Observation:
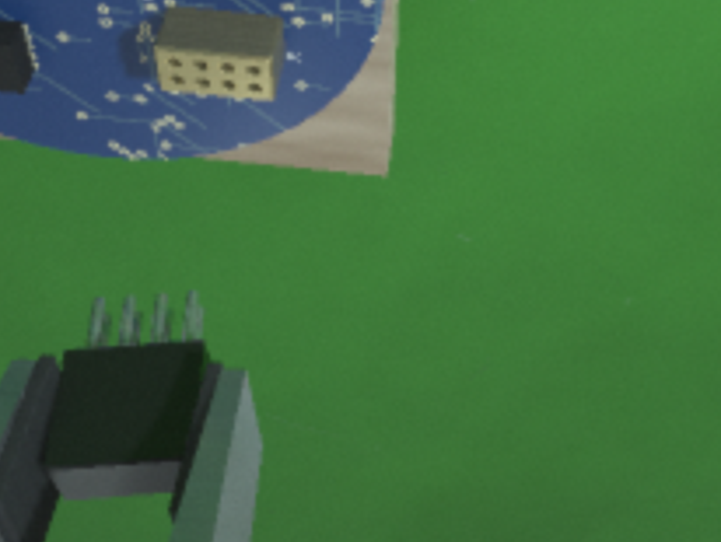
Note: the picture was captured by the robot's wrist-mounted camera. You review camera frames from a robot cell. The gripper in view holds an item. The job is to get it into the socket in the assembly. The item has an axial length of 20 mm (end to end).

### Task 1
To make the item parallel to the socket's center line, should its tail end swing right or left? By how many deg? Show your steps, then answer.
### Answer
Tip at (149, 305)
20 mm back along its center line: (127, 479)
If it were straight, that would be at (99, 478)
The difference has a component of 27.7 px right
At about 9.92 px/mm, that's 27.7 / 9.92 = 2.8 mm
Its tail end leans asin(2.8 / 20) = 8° that way, so its tip points left
So: 8 degrees left
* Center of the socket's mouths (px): (214, 76)
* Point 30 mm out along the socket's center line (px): (157, 271)
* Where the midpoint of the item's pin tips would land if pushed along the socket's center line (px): (214, 80)
